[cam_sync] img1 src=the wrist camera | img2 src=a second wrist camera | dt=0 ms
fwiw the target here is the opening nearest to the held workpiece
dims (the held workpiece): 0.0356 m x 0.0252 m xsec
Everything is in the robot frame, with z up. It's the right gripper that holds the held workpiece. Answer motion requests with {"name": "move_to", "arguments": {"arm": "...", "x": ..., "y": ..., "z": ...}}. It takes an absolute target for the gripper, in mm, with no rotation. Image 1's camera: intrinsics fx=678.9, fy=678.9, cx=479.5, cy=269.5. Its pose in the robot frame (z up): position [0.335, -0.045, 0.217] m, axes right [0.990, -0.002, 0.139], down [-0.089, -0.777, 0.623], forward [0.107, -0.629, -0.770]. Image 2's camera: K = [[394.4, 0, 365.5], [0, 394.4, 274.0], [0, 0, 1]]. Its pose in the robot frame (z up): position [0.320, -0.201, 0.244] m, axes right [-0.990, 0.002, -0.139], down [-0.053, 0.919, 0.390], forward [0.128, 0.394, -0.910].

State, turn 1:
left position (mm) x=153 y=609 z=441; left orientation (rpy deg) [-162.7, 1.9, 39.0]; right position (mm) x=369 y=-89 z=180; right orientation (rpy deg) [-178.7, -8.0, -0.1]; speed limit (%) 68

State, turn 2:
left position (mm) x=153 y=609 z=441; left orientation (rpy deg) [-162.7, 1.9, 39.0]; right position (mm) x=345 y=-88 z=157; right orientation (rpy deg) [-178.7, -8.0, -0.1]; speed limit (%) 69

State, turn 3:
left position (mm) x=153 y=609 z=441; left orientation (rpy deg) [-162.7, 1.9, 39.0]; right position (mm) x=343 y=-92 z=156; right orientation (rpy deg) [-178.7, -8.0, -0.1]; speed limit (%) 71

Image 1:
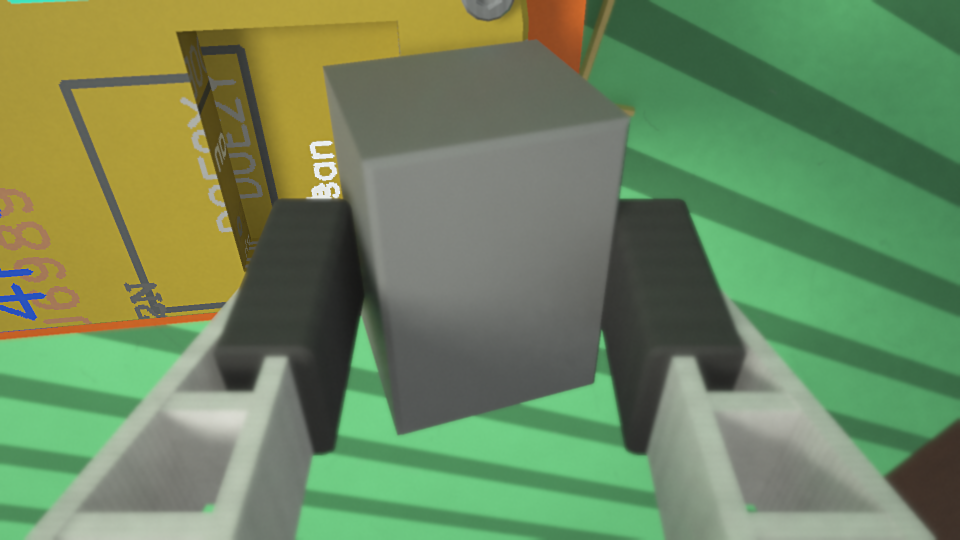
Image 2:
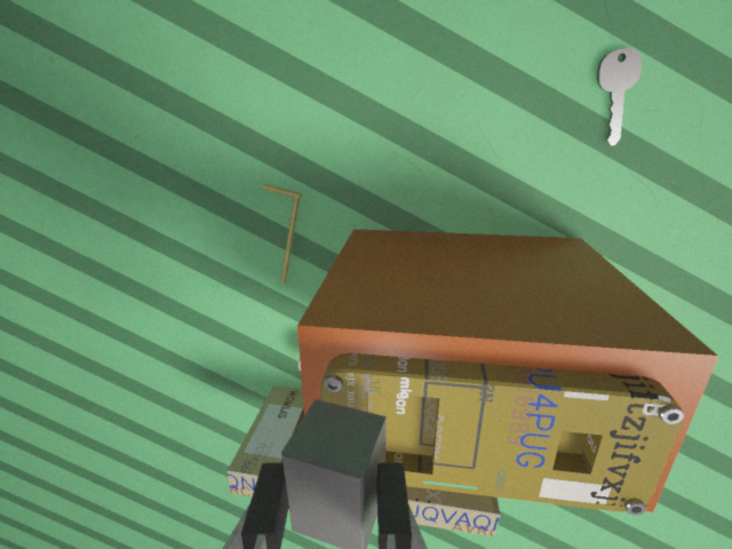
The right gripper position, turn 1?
x=369 y=-89 z=180

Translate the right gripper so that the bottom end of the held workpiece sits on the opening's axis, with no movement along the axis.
{"name": "move_to", "arguments": {"arm": "right", "x": 326, "y": -91, "z": 156}}

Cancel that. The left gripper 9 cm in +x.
{"name": "move_to", "arguments": {"arm": "left", "x": 243, "y": 609, "z": 441}}

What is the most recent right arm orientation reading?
[-178.7, -8.0, -0.1]
